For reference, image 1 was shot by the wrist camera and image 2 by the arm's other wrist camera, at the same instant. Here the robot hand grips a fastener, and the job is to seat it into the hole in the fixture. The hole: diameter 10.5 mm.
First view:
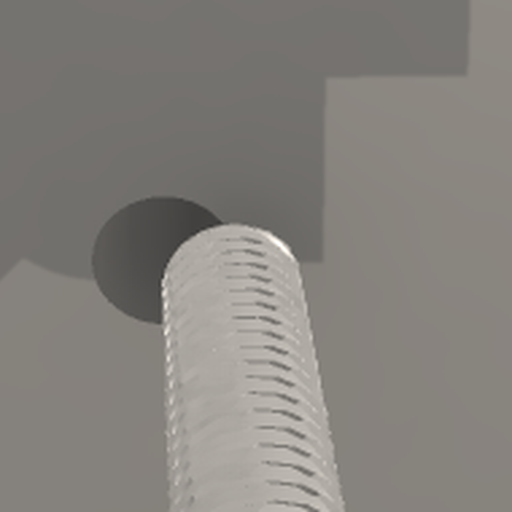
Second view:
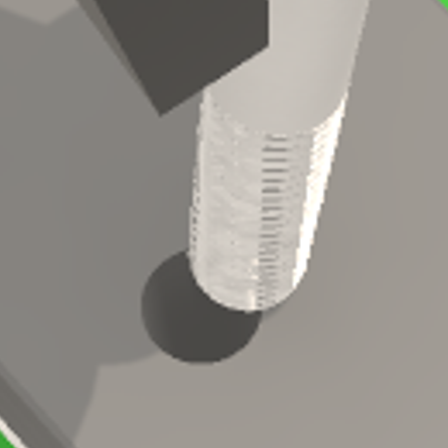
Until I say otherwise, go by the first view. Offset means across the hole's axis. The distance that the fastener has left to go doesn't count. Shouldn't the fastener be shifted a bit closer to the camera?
No

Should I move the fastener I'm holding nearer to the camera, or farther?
I should move it farther.

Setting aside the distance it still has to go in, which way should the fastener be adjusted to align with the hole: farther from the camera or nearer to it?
Farther

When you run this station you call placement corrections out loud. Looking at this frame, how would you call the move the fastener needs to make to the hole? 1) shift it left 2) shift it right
1

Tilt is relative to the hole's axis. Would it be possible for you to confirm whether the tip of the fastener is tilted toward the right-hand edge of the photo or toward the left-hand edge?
It is tilted toward the left-hand edge.

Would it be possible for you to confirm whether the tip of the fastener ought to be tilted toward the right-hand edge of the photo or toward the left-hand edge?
It ought to be tilted toward the right-hand edge.
